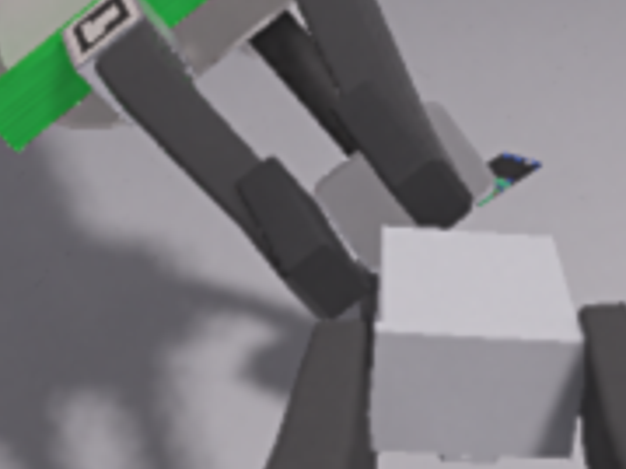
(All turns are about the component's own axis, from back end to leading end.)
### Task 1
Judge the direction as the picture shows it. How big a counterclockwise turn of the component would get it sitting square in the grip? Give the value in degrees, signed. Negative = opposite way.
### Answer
9

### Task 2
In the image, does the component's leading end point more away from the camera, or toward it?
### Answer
away
